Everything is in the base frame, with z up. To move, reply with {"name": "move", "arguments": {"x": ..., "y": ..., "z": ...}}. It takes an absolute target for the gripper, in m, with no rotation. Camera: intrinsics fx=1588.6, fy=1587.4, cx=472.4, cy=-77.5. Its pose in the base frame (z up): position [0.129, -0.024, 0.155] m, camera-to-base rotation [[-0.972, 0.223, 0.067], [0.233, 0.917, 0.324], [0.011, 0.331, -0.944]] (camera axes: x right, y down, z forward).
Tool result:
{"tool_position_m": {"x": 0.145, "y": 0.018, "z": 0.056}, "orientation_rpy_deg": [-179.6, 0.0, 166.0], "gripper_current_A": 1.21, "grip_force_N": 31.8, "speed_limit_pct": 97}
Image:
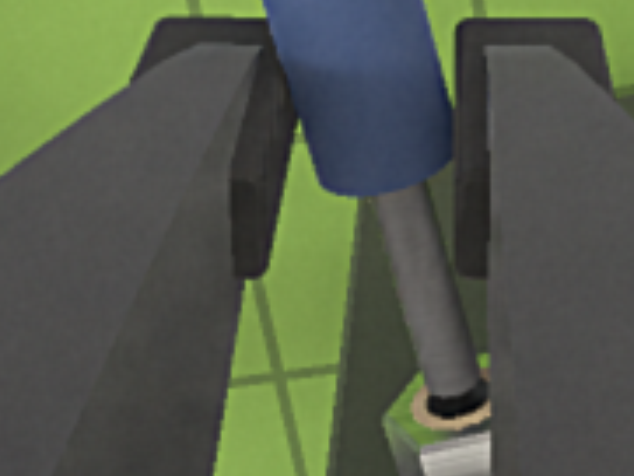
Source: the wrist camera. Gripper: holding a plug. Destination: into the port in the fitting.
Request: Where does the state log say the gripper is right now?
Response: {"x": 0.145, "y": 0.018, "z": 0.056}

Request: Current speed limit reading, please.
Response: 97%

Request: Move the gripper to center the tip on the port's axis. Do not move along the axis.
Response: {"name": "move", "arguments": {"x": 0.145, "y": 0.018, "z": 0.056}}
